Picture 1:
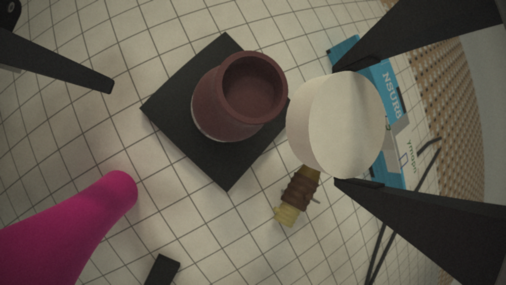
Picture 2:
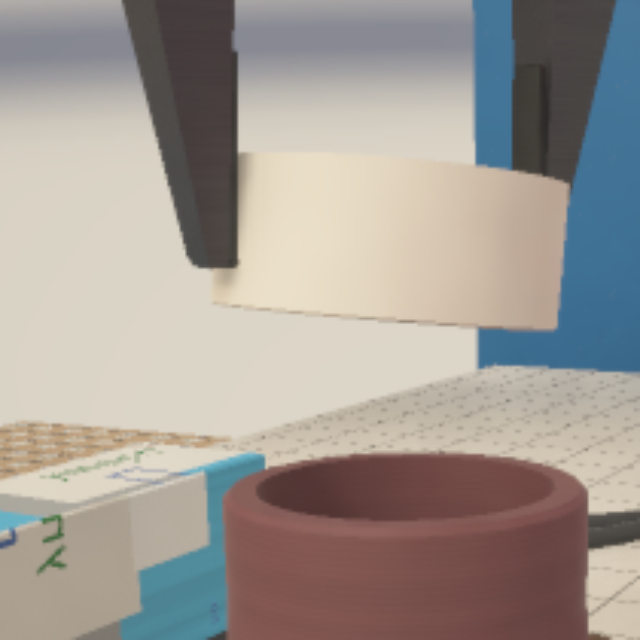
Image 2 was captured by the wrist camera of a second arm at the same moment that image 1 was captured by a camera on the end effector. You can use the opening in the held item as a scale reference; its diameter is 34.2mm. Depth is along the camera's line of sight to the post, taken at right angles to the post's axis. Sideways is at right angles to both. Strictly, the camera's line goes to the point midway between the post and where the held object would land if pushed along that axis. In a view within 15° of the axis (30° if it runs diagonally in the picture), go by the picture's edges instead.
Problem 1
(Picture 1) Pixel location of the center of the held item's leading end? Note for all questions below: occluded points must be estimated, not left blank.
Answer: (326, 123)
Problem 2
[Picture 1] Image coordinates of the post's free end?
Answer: (253, 86)
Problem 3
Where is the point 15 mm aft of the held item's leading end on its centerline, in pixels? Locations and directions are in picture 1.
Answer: (351, 125)
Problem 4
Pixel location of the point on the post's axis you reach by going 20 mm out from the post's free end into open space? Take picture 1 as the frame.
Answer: (273, 72)
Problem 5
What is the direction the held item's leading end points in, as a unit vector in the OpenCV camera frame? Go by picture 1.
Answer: [-0.31, -0.11, 0.94]
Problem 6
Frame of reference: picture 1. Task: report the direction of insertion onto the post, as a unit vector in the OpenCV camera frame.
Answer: [-0.32, 0.00, 0.95]
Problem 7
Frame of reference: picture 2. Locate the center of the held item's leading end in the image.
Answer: (383, 315)
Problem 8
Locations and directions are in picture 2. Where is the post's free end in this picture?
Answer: (405, 485)
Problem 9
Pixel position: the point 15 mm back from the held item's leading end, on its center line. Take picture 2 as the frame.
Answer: (394, 182)
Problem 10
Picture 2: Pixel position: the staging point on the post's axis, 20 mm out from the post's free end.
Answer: (401, 264)
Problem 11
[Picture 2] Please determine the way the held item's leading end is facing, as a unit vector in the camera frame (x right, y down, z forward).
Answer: [-0.08, 0.98, 0.17]
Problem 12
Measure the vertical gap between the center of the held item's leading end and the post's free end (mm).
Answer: 12.6 mm
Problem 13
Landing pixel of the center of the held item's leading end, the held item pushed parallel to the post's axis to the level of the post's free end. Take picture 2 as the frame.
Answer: (385, 426)
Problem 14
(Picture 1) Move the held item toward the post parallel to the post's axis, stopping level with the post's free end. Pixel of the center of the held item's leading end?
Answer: (310, 125)
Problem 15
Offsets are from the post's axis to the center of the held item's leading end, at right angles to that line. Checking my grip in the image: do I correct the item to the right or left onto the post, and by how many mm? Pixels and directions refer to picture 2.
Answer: Right, 1.9 mm
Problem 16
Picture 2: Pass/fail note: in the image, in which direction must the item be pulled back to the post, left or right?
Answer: Right
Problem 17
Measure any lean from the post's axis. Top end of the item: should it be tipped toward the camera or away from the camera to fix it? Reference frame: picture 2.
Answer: toward
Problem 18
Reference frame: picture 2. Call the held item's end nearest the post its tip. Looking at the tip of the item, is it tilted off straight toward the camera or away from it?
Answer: Toward
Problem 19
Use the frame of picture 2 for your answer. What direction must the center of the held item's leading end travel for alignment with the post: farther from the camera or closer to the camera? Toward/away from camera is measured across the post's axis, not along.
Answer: closer
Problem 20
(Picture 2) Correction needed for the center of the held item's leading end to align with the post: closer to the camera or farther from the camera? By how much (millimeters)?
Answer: closer, 31.7 mm
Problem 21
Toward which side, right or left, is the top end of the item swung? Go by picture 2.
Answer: right
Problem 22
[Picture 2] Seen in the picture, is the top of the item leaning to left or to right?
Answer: right
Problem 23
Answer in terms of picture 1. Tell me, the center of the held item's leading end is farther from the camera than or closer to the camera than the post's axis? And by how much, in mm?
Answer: farther, 20.3 mm
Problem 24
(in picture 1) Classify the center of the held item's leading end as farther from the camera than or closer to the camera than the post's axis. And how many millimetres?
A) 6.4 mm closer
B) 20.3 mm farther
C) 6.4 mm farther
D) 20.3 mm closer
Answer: B
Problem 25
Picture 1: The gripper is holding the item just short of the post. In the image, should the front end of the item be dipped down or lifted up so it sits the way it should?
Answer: down
